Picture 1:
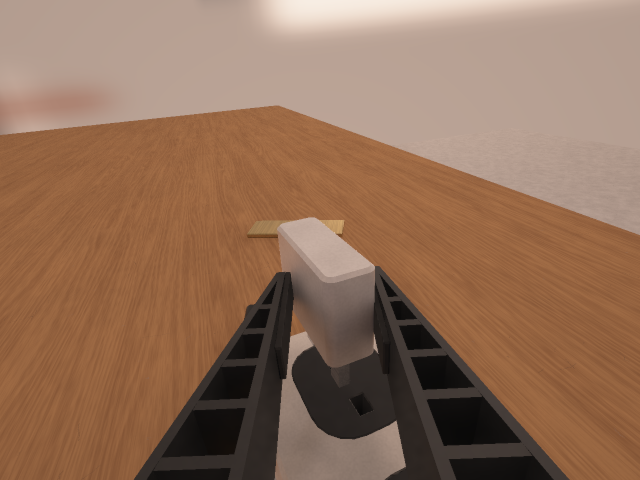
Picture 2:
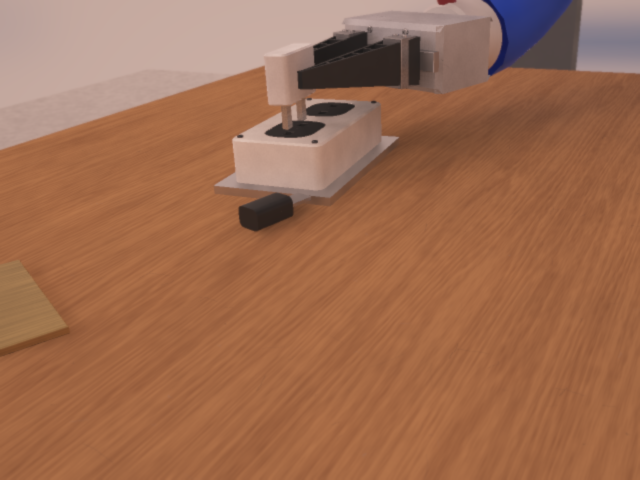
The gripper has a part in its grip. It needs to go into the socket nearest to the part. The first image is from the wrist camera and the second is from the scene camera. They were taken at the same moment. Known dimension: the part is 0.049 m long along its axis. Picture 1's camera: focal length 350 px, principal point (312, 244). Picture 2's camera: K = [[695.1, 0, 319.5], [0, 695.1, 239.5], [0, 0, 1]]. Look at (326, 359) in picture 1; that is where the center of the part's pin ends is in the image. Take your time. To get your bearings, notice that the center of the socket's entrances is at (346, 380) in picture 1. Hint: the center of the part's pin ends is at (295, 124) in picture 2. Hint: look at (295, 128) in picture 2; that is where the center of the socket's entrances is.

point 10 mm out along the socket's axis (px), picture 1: (345, 360)
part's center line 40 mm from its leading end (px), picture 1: (321, 266)
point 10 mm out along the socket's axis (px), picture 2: (294, 114)
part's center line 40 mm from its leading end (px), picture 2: (290, 62)
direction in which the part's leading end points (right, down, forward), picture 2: [0.06, 0.91, 0.40]
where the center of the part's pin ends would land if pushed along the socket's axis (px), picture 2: (295, 132)
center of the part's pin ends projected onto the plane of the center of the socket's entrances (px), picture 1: (327, 369)
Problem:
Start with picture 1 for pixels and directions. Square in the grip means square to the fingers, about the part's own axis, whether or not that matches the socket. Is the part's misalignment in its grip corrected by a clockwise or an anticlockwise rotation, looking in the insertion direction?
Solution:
Clockwise
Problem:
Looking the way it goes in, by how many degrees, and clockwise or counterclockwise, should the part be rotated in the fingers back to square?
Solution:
It should be rotated 23° clockwise back to square.
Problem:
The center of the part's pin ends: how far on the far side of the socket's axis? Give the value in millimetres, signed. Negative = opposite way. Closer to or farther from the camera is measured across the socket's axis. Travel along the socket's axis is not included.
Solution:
+6
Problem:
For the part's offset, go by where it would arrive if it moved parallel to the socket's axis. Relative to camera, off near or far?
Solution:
Far
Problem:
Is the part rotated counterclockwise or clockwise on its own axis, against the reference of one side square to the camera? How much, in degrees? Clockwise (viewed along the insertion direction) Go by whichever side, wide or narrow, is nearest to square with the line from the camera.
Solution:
counterclockwise, 22°
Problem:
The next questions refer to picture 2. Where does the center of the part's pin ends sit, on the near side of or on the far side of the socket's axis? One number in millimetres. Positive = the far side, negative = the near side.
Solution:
-9
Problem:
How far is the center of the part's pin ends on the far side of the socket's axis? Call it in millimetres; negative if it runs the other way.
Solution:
-9
